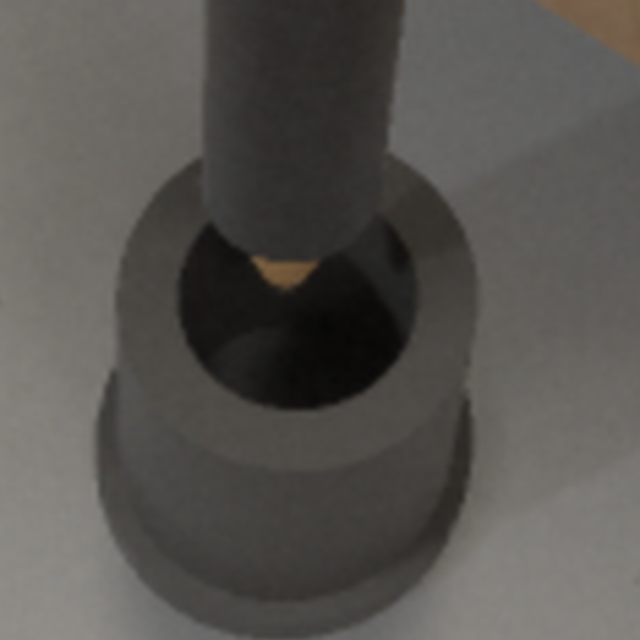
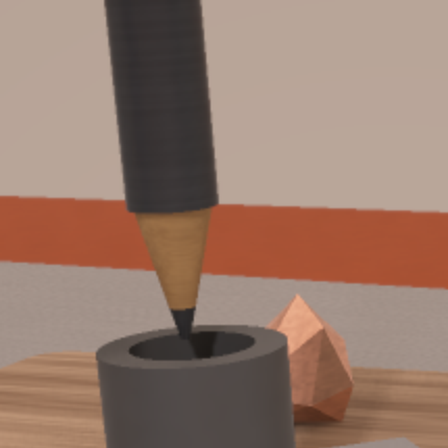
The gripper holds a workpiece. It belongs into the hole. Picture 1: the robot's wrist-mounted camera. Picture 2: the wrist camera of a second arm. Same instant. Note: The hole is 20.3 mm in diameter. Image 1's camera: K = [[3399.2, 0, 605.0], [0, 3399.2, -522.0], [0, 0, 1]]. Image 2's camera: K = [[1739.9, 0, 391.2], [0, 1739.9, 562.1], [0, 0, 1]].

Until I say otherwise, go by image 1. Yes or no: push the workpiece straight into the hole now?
Yes. It's lined up and straight, so push it straight in.
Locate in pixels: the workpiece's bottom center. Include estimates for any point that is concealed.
[283, 287]
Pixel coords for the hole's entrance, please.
[298, 295]
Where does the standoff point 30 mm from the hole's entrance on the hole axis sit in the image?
[312, 136]
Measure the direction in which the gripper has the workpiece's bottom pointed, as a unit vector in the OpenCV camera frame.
[-0.11, 0.60, 0.79]
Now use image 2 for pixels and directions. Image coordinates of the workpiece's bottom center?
[185, 339]
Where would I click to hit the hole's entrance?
[192, 345]
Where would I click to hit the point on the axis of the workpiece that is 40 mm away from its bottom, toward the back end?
[160, 78]
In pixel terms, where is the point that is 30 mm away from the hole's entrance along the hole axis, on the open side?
[174, 154]
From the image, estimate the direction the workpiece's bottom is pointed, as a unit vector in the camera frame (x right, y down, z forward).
[0.06, 0.94, 0.34]
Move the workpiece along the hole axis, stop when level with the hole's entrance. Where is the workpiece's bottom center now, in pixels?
[186, 347]
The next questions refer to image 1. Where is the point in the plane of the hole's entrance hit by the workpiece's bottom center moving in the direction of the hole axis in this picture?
[282, 294]
